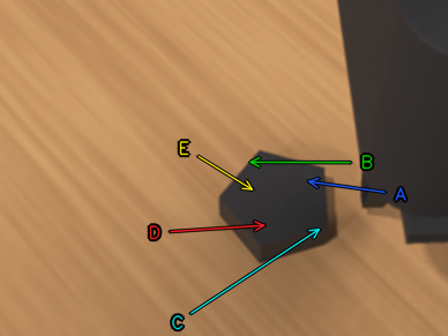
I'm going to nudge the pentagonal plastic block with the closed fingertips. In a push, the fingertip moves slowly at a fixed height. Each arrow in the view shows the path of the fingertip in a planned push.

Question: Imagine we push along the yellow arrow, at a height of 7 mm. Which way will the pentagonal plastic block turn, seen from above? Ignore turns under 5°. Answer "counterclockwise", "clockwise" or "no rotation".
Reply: no rotation

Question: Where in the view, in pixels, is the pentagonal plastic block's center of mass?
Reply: (277, 205)

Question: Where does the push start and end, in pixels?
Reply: From (198, 156) to (252, 189)
